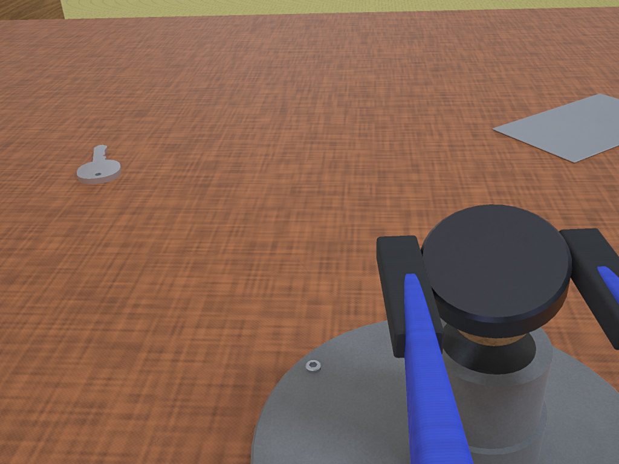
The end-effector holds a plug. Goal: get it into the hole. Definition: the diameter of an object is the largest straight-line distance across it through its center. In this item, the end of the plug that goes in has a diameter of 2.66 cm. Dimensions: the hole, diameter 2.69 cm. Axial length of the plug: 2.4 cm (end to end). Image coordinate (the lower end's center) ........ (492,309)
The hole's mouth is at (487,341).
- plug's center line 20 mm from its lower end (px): (492,267)

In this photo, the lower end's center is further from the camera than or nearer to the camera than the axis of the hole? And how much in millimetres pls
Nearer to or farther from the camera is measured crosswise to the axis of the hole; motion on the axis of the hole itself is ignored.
0.0 mm
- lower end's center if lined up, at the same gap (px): (491,309)
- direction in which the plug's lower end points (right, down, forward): [0.20, 0.63, 0.75]

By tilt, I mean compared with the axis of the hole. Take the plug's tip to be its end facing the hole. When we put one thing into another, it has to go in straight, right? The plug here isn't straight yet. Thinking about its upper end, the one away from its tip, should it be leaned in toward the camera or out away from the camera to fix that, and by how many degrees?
Out away from the camera, 20.6 degrees.

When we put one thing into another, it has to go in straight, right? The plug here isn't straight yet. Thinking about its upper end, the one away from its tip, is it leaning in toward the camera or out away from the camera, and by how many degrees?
In toward the camera, 20.6 degrees.
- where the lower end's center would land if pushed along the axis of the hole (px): (487,341)
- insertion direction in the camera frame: [0.04, 0.85, 0.52]

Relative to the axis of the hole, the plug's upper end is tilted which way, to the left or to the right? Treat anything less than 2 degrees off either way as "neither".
left
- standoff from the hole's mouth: 11.9 mm
